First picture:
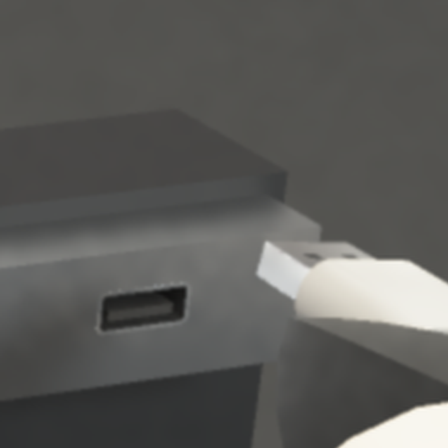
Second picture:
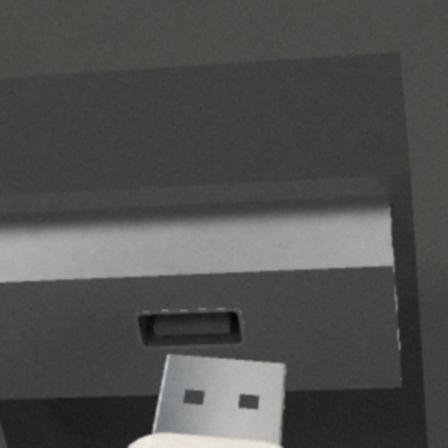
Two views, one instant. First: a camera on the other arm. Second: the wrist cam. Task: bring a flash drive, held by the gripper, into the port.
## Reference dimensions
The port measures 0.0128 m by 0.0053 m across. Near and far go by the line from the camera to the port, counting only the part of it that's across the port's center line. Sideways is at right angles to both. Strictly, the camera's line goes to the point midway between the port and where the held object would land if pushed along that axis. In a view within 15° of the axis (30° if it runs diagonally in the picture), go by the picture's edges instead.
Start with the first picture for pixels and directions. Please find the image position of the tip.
(302, 258)
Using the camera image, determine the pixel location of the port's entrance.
(143, 308)
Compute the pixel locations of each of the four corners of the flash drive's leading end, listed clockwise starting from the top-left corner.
(264, 240), (349, 242), (339, 277), (255, 275)
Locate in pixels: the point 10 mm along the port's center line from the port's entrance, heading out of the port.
(178, 335)
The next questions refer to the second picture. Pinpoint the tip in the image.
(226, 373)
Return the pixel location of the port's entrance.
(189, 329)
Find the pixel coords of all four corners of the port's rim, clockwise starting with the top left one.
(136, 314), (237, 310), (242, 343), (143, 346)
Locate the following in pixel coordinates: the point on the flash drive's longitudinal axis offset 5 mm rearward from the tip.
(221, 411)
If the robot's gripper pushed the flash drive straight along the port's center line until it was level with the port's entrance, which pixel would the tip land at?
(244, 234)
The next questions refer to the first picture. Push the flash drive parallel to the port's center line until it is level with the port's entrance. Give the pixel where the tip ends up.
(211, 201)
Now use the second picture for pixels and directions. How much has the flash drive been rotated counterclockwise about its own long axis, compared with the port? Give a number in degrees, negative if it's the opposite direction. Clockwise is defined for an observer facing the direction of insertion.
-8.7
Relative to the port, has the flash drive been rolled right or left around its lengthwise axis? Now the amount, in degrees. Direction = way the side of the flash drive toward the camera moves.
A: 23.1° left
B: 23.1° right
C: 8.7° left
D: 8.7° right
D
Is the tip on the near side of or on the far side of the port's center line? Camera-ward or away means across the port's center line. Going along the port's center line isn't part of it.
near side
